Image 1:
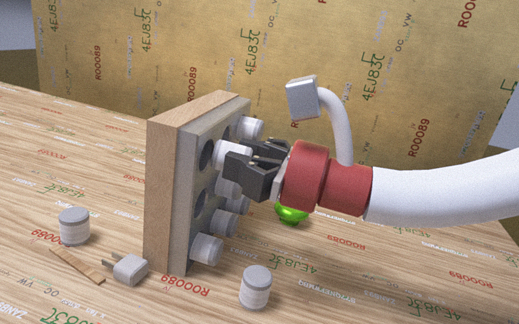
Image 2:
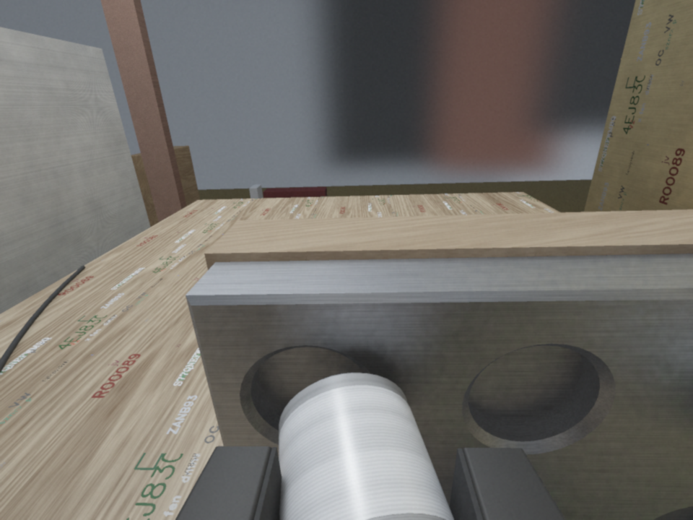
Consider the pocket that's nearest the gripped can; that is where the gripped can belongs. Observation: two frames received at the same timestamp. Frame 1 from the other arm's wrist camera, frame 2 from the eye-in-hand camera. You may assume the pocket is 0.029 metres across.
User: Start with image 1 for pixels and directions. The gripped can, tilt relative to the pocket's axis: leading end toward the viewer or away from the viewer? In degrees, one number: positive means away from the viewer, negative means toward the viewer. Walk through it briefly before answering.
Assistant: If it were straight, the gripped can would be seen about 72° from end-on
It's seen about 85° from end-on
Its rear end leans 85 - 72 = 13° away from the viewer, so its leading end points toward the viewer
Answer: -13
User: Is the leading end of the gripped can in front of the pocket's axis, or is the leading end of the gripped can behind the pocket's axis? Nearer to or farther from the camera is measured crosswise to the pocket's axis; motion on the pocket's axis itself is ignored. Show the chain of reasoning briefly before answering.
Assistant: Image 1: leading end at (213, 153), pocket at (206, 156)
Image 2: leading end at (343, 412), pocket at (310, 403)
Let g be the gap along the axis, d the offset away from image 1's camera, and s the offset downward in image 1
s ≈ -4.4 mm
In image 1 it looks 5.6 mm out along the axis: 0.95 g + 0.32 d = 5.6
In image 2 it looks 7.3 mm across the axis (right is positive): 0.97 d - 0.24 s = 7.3
Solving: g = 3.7 mm, d = 6.4 mm
Answer: behind
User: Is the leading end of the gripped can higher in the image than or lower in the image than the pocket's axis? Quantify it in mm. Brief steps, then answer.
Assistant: Leading end at (213, 153), pocket at (206, 156)
Gap along the axis ≈ 3.7 mm
Pushed straight in, it lands at (210, 152)
Its miss has a component of 4.8 px toward the top of the picture
Scale that way ≈ 1.09 px/mm
Offset = 4.8 / 1.09 = 4.4 mm
Answer: higher, 4.4 mm
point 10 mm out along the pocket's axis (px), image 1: (217, 159)
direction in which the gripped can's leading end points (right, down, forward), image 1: [-0.96, -0.26, -0.06]
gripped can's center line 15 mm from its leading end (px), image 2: (357, 482)
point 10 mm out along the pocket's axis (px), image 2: (304, 441)
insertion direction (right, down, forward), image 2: [0.03, -0.40, 0.91]
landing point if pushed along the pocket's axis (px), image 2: (344, 399)
